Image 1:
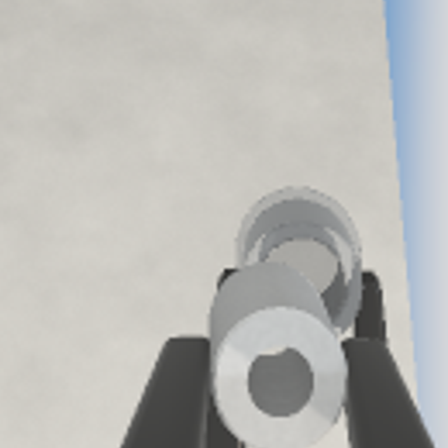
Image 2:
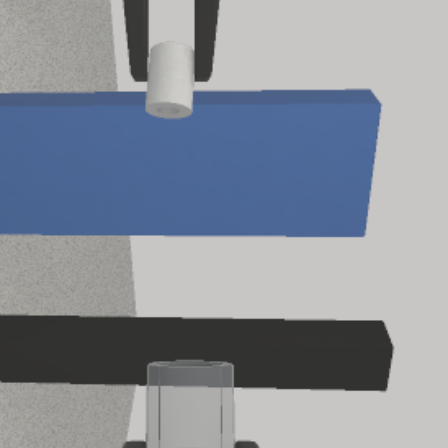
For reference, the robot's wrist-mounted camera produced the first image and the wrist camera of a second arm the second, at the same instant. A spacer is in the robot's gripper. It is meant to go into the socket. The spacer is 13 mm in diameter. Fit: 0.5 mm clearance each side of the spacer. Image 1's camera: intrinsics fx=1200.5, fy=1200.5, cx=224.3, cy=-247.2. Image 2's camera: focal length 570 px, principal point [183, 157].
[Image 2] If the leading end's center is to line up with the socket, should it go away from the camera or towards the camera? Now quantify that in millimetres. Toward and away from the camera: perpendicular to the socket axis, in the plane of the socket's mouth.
towards, 12.2 mm
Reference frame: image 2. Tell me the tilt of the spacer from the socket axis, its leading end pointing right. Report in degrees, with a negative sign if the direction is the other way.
-4
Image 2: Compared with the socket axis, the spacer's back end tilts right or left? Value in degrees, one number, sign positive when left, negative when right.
-4
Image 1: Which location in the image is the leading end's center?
[267, 324]
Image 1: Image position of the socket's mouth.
[302, 285]
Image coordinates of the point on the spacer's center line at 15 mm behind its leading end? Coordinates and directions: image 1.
[278, 370]
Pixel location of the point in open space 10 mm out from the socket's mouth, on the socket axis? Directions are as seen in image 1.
[304, 303]
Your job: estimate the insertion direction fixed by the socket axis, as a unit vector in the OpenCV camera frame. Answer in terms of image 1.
[0.03, 0.17, 0.98]
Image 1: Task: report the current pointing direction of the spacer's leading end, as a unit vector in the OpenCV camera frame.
[-0.03, 0.17, 0.98]
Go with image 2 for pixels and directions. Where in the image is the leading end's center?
[168, 110]
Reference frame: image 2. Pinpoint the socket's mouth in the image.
[190, 363]
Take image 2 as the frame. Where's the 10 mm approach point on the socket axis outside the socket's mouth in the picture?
[190, 317]
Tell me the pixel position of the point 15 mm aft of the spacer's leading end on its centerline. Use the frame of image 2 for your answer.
[172, 61]
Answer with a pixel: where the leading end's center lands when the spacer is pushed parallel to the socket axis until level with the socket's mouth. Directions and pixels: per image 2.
[166, 359]
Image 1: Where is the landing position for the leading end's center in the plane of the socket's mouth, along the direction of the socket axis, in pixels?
[266, 206]
